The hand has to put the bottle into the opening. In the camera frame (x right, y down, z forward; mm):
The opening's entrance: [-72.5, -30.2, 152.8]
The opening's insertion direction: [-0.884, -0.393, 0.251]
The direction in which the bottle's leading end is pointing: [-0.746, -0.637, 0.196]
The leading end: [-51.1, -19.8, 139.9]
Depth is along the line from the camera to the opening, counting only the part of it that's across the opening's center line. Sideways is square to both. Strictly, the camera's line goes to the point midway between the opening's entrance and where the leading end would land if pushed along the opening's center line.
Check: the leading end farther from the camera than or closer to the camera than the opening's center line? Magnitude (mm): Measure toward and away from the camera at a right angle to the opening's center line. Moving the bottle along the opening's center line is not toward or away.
closer, 6.5 mm
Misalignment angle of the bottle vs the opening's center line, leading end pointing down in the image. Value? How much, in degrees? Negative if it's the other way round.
-16.1
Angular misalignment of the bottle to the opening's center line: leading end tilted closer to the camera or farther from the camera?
closer
